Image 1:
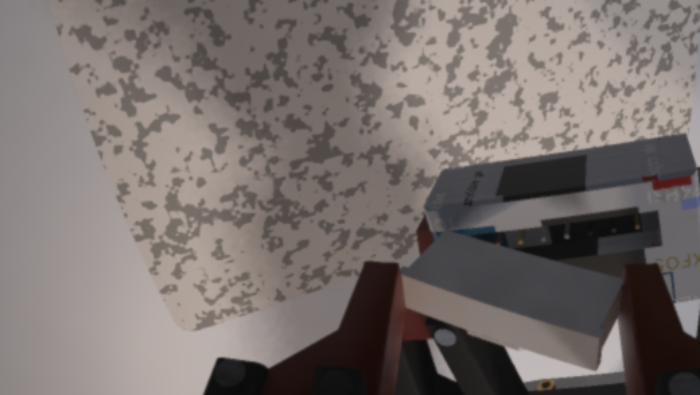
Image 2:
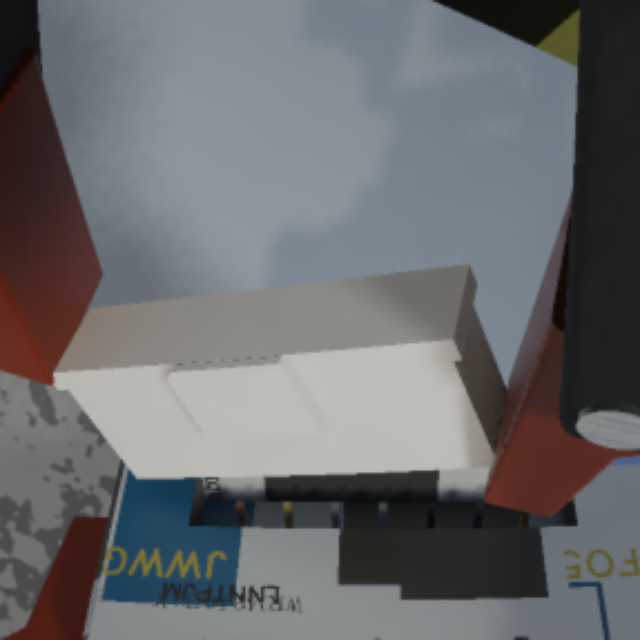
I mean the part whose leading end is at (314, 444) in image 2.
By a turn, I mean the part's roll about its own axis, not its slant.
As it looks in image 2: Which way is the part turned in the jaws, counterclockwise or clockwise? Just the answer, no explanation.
Counterclockwise
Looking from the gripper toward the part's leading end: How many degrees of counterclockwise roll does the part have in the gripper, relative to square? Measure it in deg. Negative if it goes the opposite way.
2
